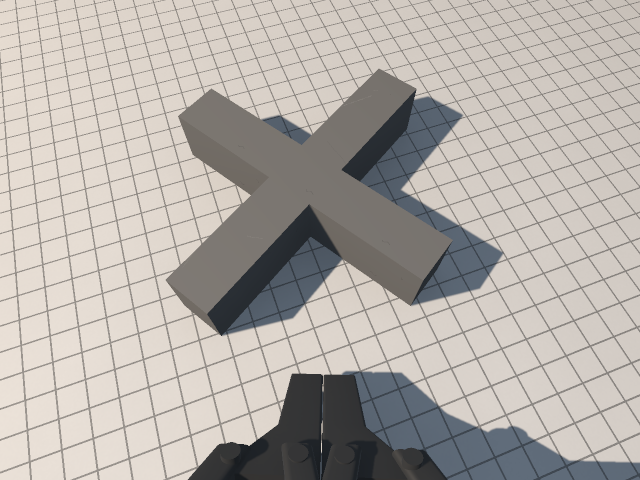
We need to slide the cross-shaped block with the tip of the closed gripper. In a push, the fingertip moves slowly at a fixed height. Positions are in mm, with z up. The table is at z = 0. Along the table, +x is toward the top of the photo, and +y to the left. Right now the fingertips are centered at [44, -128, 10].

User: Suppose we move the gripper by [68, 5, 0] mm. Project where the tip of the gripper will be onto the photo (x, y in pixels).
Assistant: [306, 190]

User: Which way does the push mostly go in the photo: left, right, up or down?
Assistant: up

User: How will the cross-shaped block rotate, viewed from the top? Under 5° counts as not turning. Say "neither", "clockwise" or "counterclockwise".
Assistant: neither

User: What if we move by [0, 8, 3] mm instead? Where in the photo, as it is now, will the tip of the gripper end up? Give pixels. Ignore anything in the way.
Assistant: [292, 388]

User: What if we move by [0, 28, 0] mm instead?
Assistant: [223, 390]
